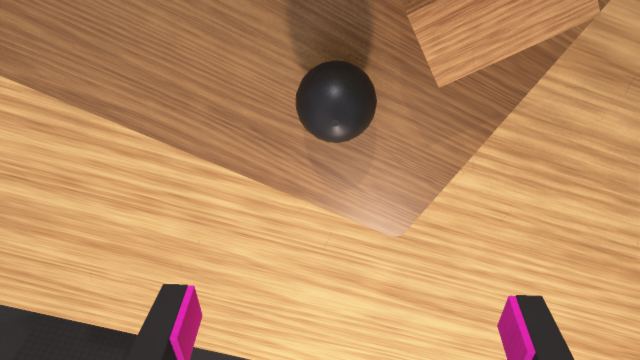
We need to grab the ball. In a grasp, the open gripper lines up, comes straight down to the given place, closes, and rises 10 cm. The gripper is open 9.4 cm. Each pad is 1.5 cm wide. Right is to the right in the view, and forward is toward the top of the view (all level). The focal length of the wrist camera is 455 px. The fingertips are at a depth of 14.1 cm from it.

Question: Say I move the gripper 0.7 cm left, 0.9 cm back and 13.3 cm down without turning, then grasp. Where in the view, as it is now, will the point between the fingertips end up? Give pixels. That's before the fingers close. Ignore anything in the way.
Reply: (334, 116)

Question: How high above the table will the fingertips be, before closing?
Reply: 4.0 cm

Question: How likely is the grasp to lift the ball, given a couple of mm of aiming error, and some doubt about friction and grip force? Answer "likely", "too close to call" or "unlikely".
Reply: unlikely
